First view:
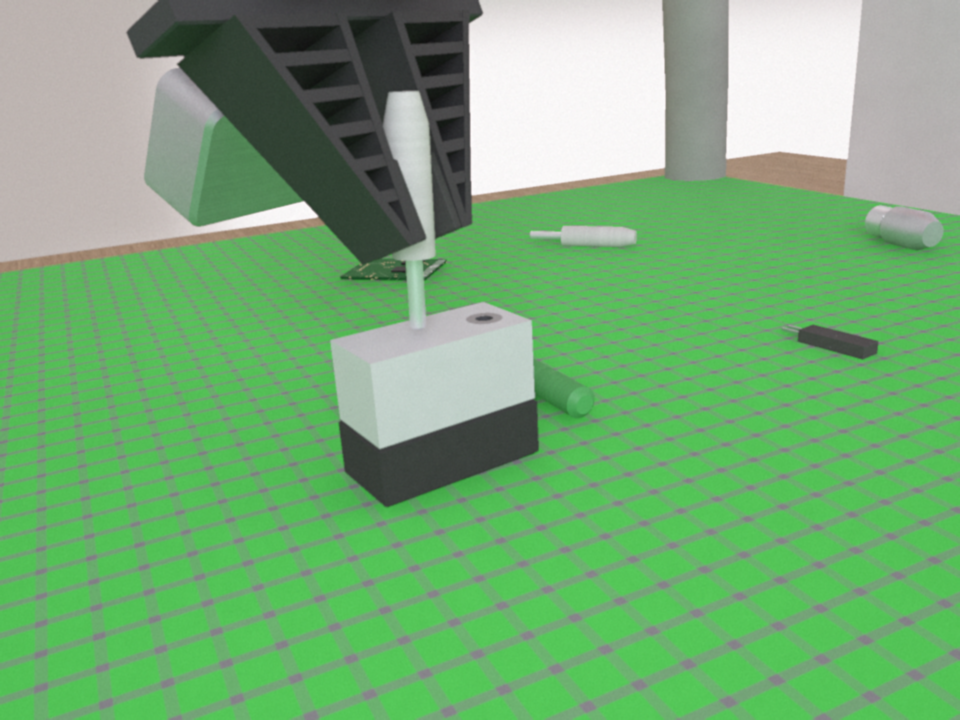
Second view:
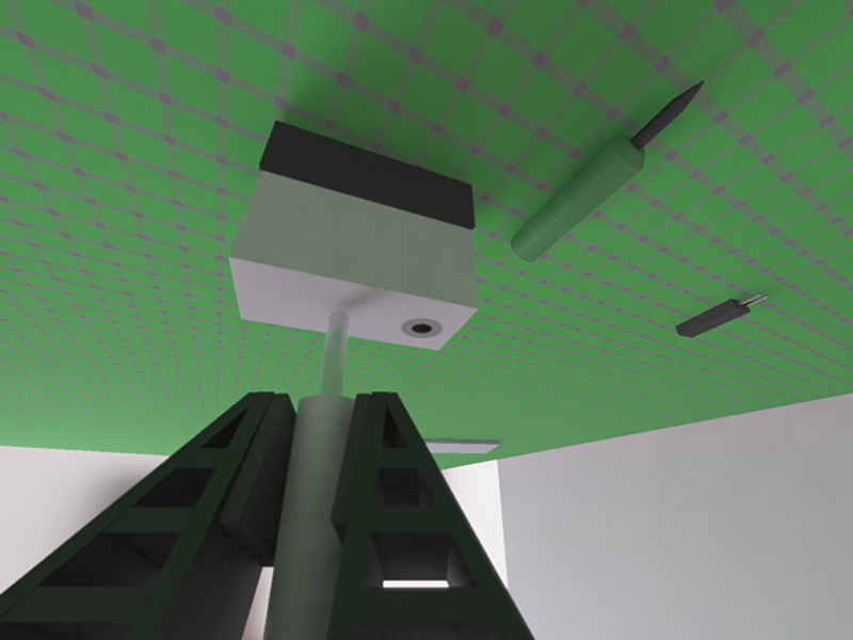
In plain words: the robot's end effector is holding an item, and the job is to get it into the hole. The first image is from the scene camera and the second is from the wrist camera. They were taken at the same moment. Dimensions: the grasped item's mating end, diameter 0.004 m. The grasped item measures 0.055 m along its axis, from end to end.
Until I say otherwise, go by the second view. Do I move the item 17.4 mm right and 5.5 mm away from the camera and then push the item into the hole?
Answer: Not yet. Swing the item's tail end 2° left, pivoting on its tip. Then make that move, and slide it straight in.
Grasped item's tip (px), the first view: (418, 328)
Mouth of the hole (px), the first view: (484, 318)
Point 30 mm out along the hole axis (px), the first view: (477, 200)
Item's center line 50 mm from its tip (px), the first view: (405, 116)
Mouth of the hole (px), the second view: (421, 328)
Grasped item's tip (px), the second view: (339, 314)
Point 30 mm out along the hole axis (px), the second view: (419, 476)
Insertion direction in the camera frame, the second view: [0.00, -0.87, 0.49]
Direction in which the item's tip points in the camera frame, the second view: [-0.04, -0.87, 0.49]
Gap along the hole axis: 1.1 mm
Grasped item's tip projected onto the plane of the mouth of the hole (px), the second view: (340, 309)
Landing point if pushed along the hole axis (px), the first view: (418, 332)
